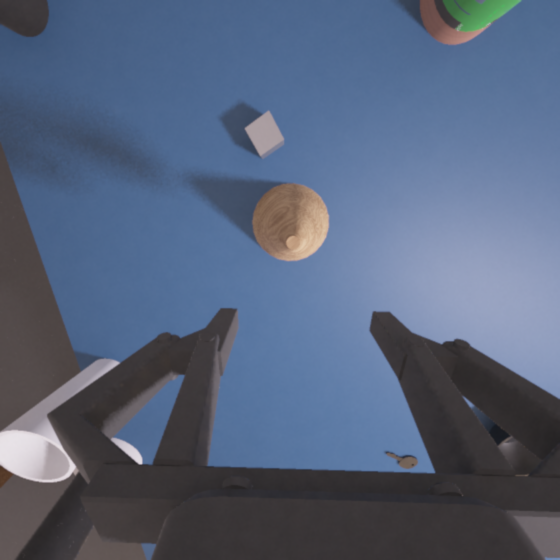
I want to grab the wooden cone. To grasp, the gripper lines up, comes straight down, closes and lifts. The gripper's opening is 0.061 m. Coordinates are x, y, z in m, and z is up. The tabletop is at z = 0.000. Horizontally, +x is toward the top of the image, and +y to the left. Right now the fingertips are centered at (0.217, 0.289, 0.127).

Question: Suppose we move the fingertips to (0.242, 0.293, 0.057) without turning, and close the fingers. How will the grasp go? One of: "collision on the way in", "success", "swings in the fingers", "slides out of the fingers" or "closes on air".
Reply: success
